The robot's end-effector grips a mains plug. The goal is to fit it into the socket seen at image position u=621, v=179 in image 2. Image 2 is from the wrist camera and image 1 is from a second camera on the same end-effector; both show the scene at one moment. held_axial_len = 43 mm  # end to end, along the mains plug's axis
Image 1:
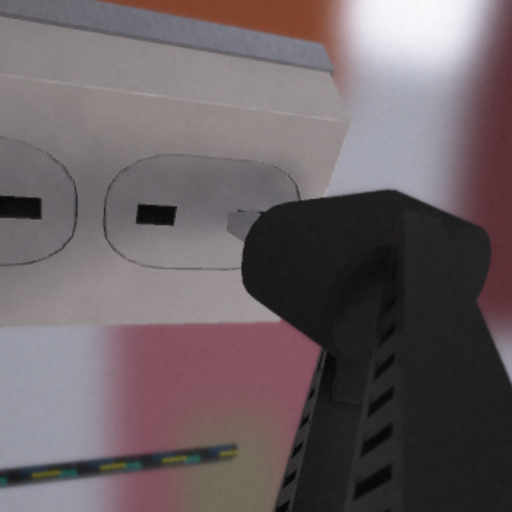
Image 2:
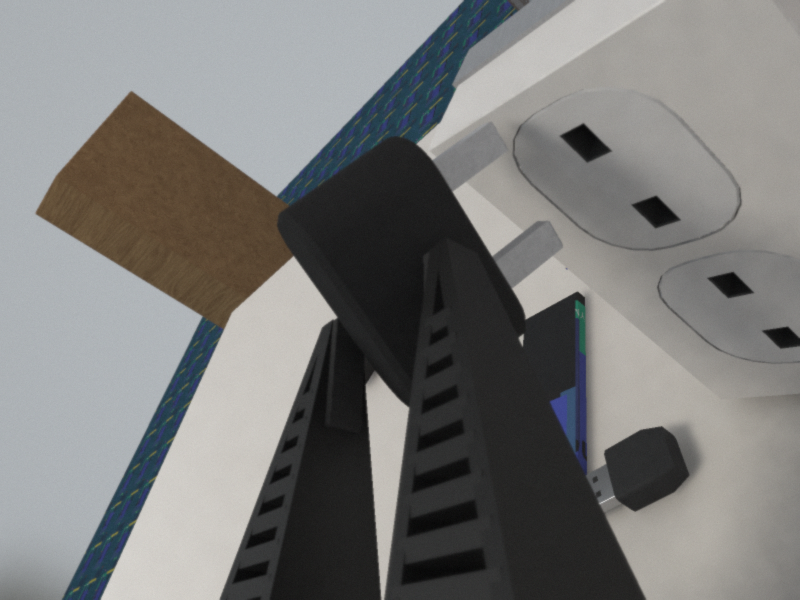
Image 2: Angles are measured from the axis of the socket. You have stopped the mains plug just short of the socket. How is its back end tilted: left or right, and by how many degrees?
Left, 29°
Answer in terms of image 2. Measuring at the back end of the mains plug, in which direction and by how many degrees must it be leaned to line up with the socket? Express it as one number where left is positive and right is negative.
-29°
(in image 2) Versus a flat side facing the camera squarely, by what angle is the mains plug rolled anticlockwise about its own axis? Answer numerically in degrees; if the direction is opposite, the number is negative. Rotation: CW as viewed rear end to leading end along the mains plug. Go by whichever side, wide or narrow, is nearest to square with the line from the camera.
-15
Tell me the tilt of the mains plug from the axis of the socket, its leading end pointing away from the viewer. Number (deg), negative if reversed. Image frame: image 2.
-5
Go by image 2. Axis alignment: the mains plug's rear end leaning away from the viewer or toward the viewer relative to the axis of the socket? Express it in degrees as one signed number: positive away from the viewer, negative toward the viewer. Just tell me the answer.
+5
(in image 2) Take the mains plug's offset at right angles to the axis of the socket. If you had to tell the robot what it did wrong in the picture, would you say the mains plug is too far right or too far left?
I'd say it's too far left.
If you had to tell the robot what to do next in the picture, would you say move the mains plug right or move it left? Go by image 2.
I'd say move it right.
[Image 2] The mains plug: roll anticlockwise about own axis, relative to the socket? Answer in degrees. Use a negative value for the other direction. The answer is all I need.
0
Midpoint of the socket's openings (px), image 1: (206, 217)
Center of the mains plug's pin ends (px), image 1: (281, 213)
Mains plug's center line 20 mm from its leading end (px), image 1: (338, 245)
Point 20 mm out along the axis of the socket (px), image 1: (218, 280)
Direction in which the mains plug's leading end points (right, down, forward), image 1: [-0.69, -0.39, 0.60]
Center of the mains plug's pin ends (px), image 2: (524, 185)
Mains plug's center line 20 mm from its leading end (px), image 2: (446, 245)
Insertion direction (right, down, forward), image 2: [0.36, -0.82, 0.44]
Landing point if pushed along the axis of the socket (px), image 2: (536, 153)
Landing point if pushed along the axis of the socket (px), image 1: (273, 189)
